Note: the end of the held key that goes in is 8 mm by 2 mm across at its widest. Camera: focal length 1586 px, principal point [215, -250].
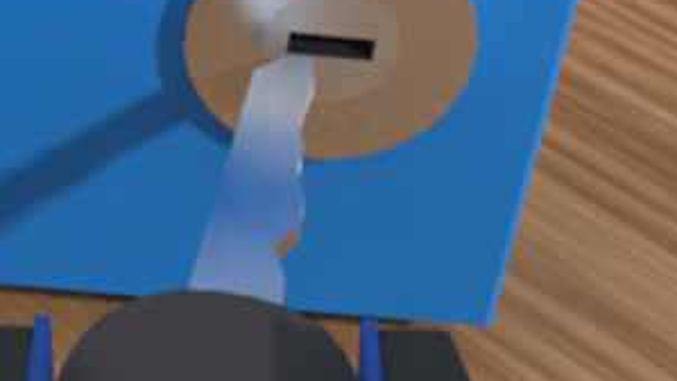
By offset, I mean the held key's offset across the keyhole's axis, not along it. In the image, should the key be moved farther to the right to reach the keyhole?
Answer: Yes

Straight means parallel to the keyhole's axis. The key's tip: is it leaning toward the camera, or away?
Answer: away

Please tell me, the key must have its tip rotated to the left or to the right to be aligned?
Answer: To the left.

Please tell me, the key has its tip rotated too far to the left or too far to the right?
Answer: Too far to the right.

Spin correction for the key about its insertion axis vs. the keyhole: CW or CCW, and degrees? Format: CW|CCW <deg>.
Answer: CW 6

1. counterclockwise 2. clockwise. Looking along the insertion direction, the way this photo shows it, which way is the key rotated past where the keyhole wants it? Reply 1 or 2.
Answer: 1
